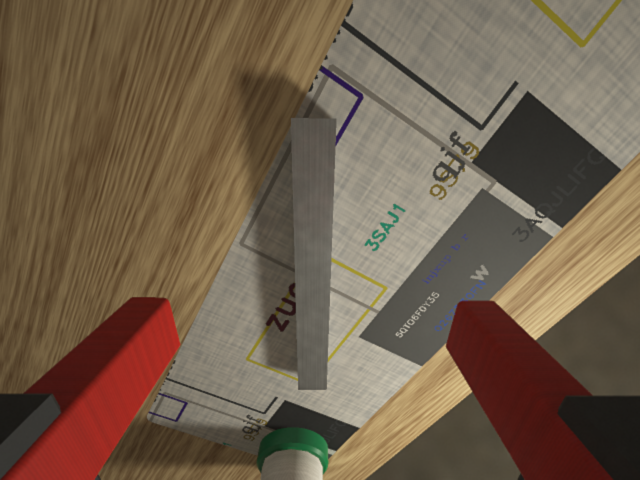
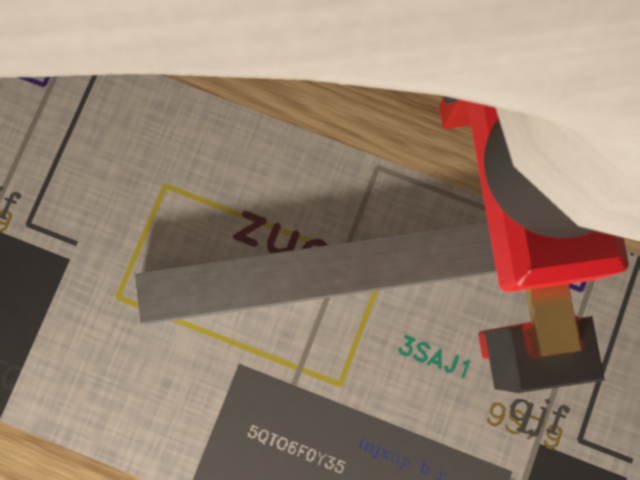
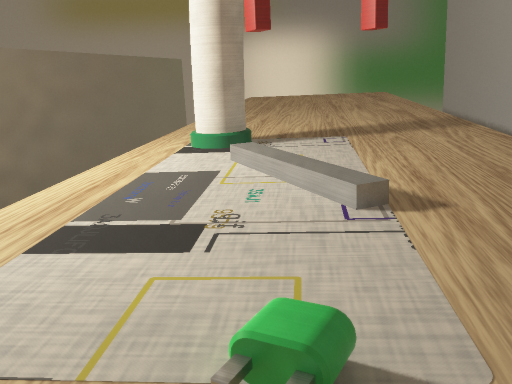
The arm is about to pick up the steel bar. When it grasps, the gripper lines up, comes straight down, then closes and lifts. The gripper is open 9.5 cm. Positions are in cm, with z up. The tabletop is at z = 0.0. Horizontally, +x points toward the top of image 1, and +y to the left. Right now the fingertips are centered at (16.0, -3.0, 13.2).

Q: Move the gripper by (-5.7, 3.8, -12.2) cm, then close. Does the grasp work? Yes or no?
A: No
